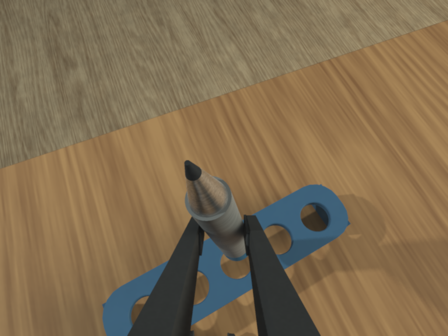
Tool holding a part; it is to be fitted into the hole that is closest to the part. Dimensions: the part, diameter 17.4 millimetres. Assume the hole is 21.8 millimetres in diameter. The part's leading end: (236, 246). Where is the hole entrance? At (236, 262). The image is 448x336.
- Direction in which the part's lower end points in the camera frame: [0.16, 0.44, 0.89]
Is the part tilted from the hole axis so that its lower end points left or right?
Right
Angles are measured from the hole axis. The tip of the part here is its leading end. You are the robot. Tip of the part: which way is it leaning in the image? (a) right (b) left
a
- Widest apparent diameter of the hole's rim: 33 px
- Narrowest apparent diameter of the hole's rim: 32 px
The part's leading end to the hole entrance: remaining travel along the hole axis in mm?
Hard to tell when looking along the axis: probably 13 to 37 mm. A look from the side would settle it.
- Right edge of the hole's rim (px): (252, 262)
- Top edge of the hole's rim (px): (236, 245)
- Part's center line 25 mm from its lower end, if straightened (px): (238, 236)
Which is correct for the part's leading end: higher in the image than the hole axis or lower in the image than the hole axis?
Higher
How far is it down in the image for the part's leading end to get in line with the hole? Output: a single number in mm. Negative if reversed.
+3.4
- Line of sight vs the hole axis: 9.5°
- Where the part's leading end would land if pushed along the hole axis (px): (235, 256)
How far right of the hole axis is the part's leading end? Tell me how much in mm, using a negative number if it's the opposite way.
-0.8
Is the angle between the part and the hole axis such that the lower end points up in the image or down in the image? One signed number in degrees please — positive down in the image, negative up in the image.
+0.4
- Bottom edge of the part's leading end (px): (237, 259)
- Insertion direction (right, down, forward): [0.00, 0.43, 0.90]
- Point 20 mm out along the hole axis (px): (237, 256)
